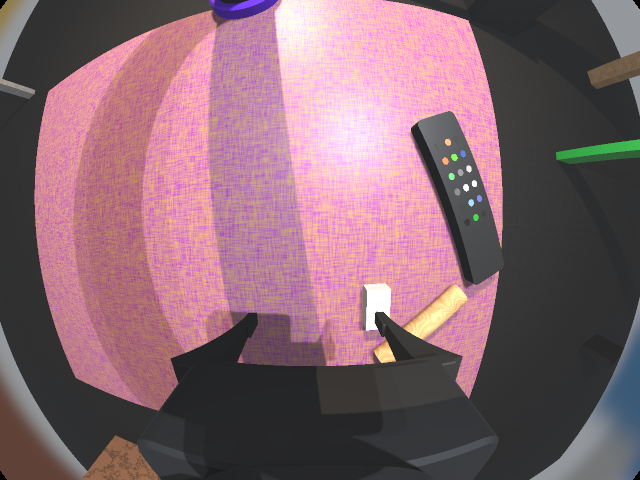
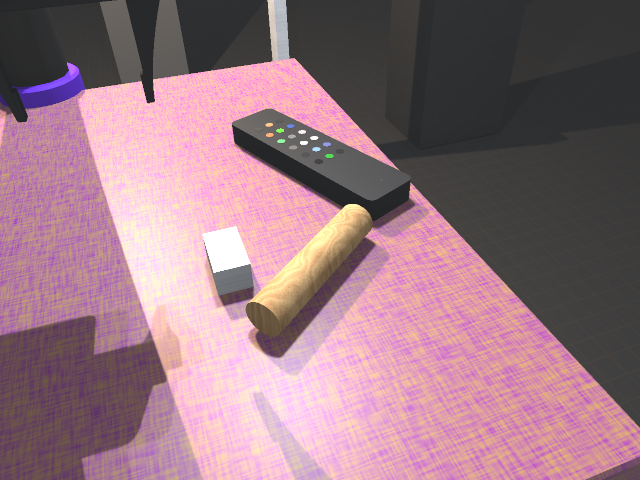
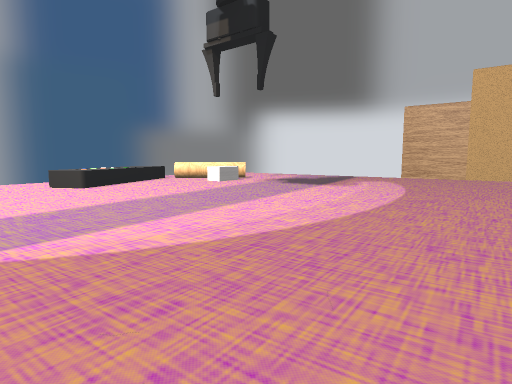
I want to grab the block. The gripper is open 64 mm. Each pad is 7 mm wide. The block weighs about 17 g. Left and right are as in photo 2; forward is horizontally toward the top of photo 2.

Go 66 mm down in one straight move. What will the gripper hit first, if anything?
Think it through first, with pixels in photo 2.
Path of the gripper's tip: (88, 110) to (119, 206)
Height above the table: 109 mm to 43 mm
Nothing is in the way.
Answer: Nothing
